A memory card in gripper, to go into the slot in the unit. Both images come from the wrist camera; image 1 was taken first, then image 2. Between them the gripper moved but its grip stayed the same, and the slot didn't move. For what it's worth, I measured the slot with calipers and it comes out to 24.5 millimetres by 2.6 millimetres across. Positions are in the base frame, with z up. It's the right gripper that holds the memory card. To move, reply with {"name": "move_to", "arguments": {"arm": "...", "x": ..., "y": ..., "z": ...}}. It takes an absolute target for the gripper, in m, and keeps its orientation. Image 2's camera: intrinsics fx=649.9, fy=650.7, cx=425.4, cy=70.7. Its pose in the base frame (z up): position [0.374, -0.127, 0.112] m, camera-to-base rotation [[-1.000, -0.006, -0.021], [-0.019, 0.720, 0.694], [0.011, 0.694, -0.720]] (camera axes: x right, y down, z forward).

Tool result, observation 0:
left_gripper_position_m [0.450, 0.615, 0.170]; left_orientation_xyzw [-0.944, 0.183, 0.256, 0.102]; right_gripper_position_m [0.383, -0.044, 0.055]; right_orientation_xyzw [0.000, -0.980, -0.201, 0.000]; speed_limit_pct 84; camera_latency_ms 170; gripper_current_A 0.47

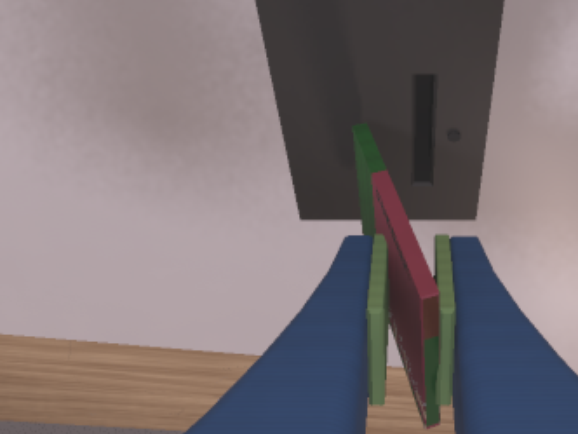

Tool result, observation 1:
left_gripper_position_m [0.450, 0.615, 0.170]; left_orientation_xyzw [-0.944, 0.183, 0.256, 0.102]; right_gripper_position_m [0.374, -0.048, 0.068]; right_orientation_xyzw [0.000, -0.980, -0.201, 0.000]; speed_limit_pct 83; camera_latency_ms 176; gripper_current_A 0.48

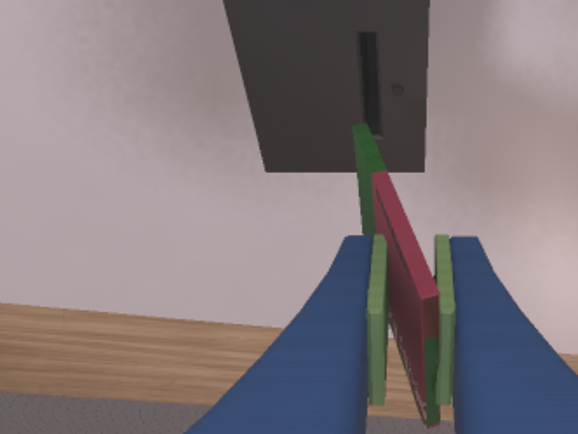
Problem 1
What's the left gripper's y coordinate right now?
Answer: 0.615
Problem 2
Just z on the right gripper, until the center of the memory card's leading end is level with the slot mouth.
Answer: {"name": "move_to", "arguments": {"arm": "right", "x": 0.374, "y": -0.048, "z": 0.051}}
